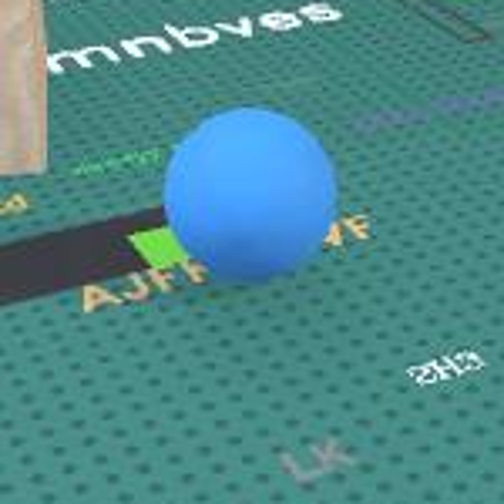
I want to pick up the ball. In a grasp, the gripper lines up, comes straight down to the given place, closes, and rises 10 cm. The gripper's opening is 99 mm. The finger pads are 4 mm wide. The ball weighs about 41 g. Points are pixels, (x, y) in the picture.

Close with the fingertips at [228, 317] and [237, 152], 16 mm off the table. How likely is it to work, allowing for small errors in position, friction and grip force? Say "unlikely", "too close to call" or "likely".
likely
